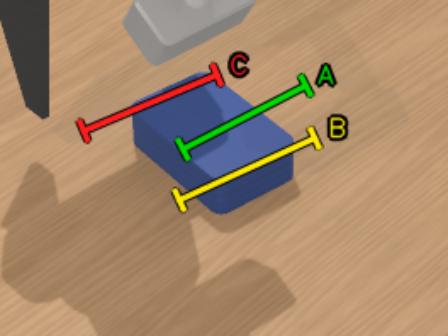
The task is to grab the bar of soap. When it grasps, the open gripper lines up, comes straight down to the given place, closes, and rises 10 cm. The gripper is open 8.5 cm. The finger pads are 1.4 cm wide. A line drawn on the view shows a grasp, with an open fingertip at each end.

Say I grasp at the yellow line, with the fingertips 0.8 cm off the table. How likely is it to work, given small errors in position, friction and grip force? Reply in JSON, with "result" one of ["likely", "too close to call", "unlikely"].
{"result": "likely"}
